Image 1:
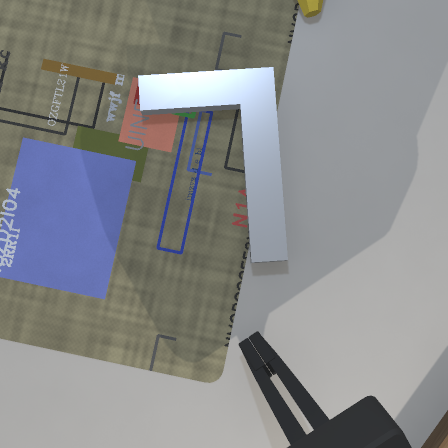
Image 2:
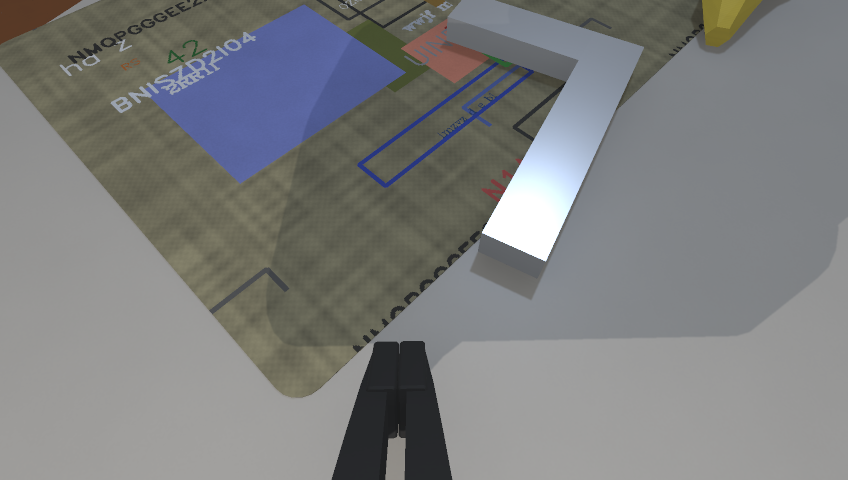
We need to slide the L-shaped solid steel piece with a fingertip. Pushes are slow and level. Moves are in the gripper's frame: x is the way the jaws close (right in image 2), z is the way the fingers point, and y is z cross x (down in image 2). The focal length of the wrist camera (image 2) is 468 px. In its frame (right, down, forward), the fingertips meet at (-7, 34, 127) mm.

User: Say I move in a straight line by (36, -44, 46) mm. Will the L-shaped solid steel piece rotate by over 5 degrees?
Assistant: No
